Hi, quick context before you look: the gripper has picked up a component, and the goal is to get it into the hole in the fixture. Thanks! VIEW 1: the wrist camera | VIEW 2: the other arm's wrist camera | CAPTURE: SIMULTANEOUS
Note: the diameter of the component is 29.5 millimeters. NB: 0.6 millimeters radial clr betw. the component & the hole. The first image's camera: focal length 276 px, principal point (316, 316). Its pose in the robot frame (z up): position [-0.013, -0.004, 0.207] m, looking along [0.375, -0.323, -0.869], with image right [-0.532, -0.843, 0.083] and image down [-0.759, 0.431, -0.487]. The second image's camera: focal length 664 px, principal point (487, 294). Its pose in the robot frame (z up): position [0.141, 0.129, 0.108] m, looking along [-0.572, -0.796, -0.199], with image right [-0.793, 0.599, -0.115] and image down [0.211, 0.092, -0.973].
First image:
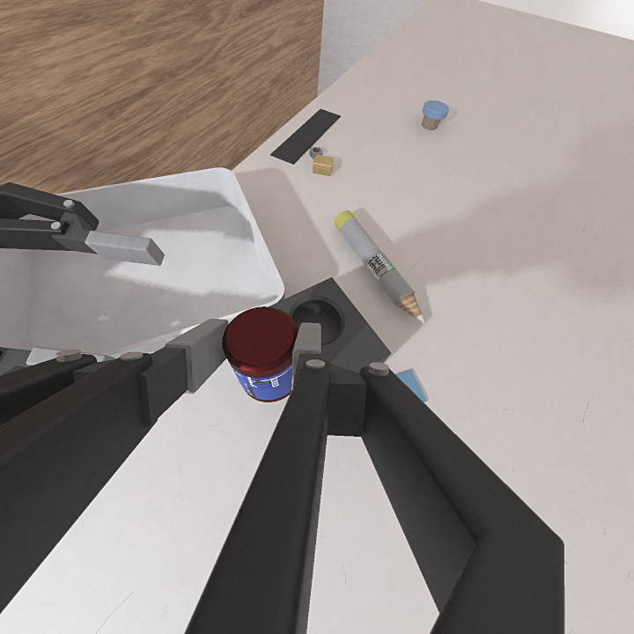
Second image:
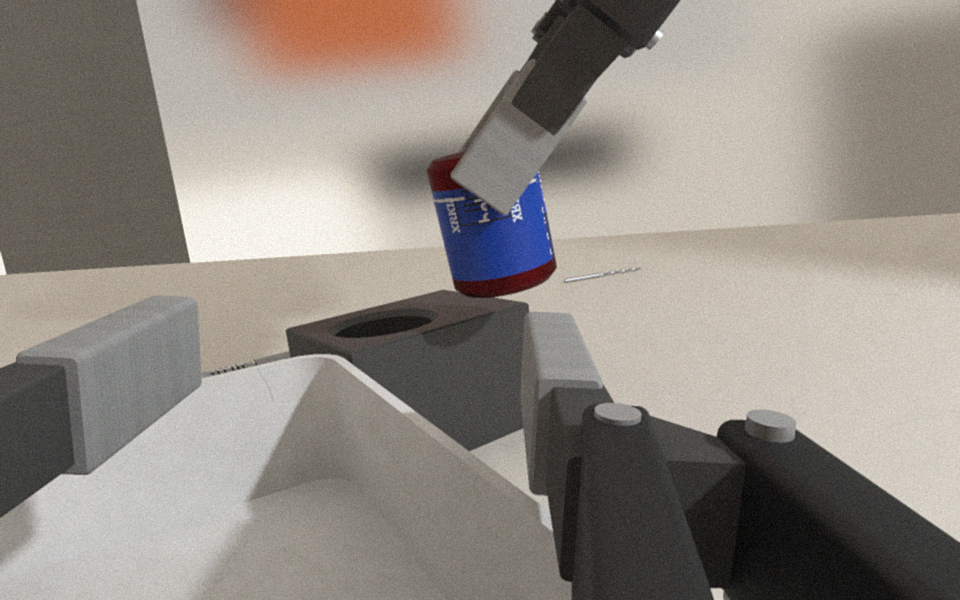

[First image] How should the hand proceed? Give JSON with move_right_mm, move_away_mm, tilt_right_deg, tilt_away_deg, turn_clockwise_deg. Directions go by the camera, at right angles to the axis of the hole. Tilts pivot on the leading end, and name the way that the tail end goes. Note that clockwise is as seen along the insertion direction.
{"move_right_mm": 23.1, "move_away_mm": 38.4, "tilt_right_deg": 4, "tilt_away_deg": -6, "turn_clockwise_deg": 0}
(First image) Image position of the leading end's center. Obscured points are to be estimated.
(271, 374)
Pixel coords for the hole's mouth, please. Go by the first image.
(316, 319)
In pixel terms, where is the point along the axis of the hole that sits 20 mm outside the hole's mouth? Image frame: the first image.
(319, 301)
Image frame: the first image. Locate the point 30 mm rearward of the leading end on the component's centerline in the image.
(262, 343)
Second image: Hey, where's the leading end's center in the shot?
(506, 282)
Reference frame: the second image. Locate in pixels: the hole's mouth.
(383, 322)
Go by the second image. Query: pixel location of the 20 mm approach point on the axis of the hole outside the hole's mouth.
(374, 260)
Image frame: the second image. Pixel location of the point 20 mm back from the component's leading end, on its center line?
(491, 214)
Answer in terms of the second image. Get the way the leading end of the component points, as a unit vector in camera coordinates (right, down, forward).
[0.21, 0.94, 0.27]
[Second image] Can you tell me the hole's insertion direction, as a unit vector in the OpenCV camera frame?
[0.12, 0.97, 0.20]
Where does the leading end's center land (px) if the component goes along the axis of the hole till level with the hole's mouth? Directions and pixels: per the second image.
(511, 323)
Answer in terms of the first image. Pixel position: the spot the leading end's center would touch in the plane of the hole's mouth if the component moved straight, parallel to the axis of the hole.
(272, 380)
